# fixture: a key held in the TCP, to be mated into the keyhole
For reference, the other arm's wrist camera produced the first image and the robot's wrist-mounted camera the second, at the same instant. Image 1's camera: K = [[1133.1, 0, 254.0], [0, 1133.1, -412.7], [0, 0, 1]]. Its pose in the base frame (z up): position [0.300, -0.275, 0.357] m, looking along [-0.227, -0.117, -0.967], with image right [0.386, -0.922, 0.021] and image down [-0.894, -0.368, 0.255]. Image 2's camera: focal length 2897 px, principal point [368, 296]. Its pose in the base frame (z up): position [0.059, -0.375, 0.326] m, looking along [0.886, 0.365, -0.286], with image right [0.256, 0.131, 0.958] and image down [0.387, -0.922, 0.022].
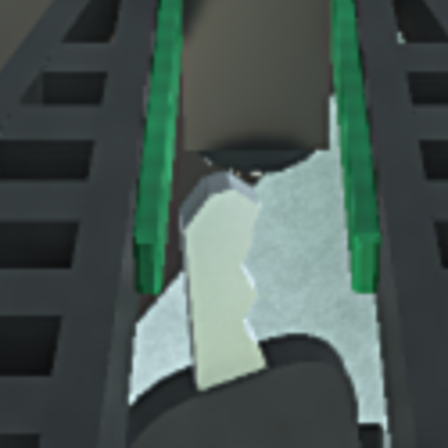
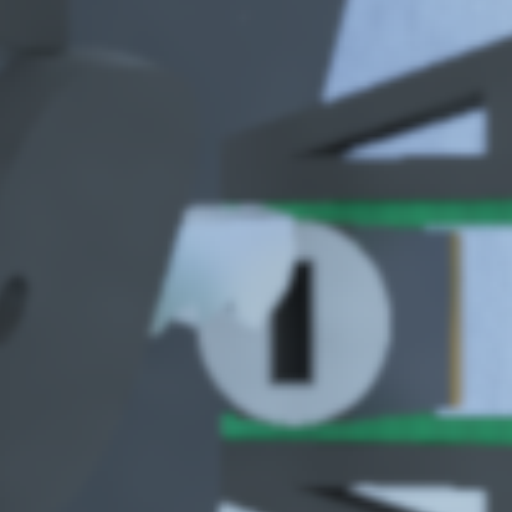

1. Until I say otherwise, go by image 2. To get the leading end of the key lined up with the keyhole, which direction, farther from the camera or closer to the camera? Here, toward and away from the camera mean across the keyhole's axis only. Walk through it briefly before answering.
Image 2: tip at [272, 266], keyhole at [292, 322]
Image 1: tip at [218, 183], keyhole at [256, 119]
Let g be the gap along the axis, d the offset away from image 2's camera, and s the offset downward in image 2
s ≈ -3.7 mm
In image 2 it looks 1.2 mm out along the axis: 0.33 g + 0.94 d + 0.03 s = 1.2
In image 1 it looks 5.6 mm out along the axis: 0.75 g - 0.66 d = 5.6
Solving: g = 6.6 mm, d = -0.9 mm
So: farther

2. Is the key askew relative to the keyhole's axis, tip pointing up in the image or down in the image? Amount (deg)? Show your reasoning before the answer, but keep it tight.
Tip at [272, 266]
30 mm back along its center line: [87, 287]
If it were straight, that would be at [87, 260]
The difference has a component of 26.6 px down in the image
At about 18.16 px/mm, that's 26.6 / 18.16 = 1.5 mm
Its back end leans asin(1.5 / 30) = 3° that way, so its tip points up in the image
So: up, 3°

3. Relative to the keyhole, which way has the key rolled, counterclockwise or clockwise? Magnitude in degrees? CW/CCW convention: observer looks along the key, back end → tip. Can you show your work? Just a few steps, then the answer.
Across its tip, its midline runs from [267, 283] to [277, 249]
Matched to the keyhole, that would run from [272, 283] to [272, 248]
So it's rolled about 19° clockwise
So: clockwise, 19°

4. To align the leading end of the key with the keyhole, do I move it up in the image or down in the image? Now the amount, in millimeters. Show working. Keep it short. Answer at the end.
Tip at [272, 266], keyhole at [292, 322]
Gap along the axis ≈ 6.6 mm
Pushed straight in, it lands at [305, 267]
Its miss has a component of 55.5 px up in the image
Scale that way ≈ 14.9 px/mm
Offset = 55.5 / 14.9 = 3.7 mm
So: down, 3.7 mm
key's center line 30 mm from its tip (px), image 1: [235, 419]
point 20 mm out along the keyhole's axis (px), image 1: [256, 285]
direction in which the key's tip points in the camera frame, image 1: [-0.05, -0.96, -0.28]
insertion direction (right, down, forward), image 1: [0.00, -0.96, -0.28]
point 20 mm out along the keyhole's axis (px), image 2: [182, 325]
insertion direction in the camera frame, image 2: [0.31, 0.00, 0.95]
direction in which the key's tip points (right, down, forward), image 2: [0.31, -0.05, 0.95]
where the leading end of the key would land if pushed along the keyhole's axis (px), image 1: [217, 126]

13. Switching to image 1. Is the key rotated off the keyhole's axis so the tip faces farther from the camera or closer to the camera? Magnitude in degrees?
0°
